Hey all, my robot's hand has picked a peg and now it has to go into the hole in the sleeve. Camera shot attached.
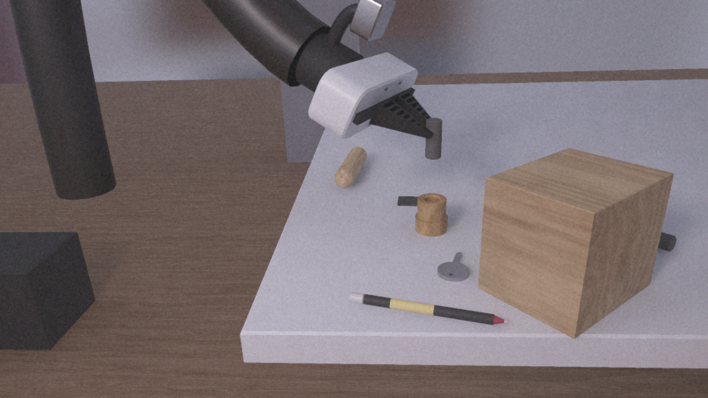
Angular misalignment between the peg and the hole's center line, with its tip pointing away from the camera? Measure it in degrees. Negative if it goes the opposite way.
0.1
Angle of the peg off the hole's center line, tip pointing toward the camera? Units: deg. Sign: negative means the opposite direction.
-0.1
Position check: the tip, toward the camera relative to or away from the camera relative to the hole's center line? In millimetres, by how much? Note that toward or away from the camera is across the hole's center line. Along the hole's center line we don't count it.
Can't tell exactly from this view: probably between 3.0 mm toward and 9.0 mm away. A closer look or another angle would help.
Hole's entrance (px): (432, 198)
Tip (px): (433, 157)
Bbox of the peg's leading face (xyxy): [426, 155, 439, 159]
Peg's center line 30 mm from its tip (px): (433, 127)
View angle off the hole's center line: 67.2 deg
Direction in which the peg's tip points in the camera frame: [0.03, 0.92, 0.39]
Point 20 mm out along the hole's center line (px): (432, 179)
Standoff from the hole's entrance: 43.2 mm
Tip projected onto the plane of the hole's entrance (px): (432, 198)
